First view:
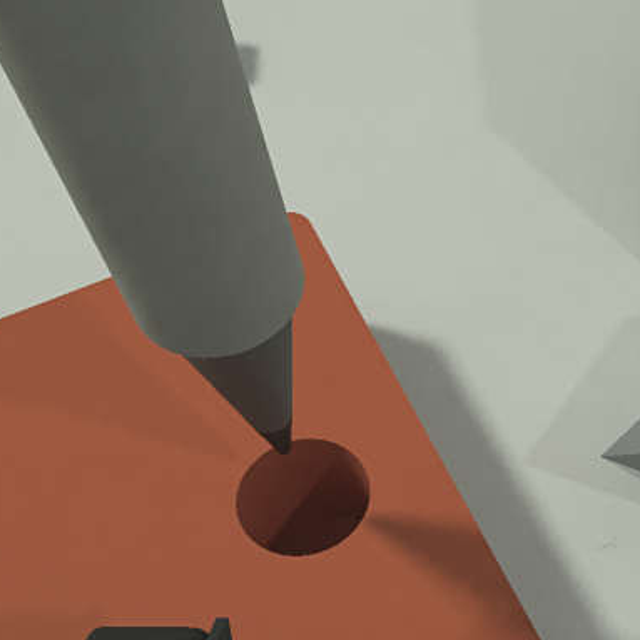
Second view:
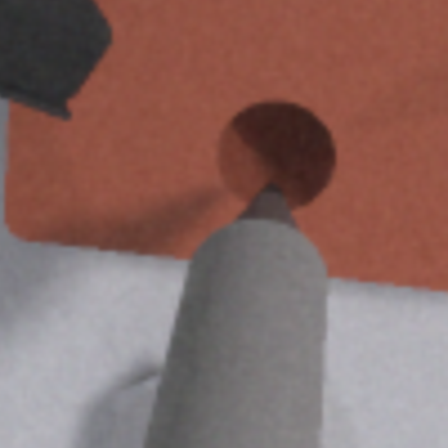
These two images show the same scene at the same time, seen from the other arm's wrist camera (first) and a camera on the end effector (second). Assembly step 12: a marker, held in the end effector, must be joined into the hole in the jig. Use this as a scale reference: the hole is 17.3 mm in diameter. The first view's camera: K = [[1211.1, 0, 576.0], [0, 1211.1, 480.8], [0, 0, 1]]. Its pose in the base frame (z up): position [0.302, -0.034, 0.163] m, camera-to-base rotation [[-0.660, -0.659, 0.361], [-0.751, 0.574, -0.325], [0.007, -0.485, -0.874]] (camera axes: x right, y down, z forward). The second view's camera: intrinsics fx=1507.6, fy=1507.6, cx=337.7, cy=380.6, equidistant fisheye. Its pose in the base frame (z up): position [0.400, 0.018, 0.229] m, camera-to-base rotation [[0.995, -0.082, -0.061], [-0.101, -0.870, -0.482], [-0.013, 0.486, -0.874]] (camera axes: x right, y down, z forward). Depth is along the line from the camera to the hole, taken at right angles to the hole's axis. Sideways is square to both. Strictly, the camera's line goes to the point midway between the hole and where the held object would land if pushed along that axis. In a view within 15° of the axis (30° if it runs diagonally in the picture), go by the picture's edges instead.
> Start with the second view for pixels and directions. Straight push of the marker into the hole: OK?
Yes. It's lined up and straight, so slide it straight in.

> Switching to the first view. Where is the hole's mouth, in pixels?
(303, 495)

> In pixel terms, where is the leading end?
(284, 448)

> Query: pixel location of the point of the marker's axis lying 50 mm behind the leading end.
(162, 150)

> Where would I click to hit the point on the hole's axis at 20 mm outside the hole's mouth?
(270, 413)

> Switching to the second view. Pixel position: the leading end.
(272, 187)

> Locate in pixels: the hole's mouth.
(276, 156)

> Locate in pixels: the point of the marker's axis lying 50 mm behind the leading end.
(246, 357)

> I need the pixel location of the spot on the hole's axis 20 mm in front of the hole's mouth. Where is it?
(268, 209)

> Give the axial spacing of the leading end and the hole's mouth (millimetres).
11.9 mm

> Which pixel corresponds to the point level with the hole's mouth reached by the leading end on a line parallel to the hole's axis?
(276, 156)

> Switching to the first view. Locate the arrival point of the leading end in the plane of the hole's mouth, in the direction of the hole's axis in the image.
(303, 495)
